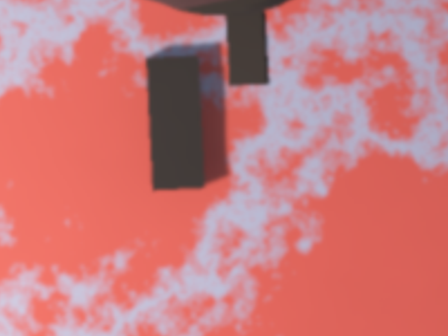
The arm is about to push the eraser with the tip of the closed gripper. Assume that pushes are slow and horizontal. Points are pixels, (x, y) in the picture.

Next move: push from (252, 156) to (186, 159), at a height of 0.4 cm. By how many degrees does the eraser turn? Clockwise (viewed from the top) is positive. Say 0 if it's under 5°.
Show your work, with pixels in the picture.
In the picture, it goes mostly left.
The center of mass is at (175, 122).
The push's line passes below the center of mass.
Pushing left, below the center of mass, turns it clockwise.
Answer: 26
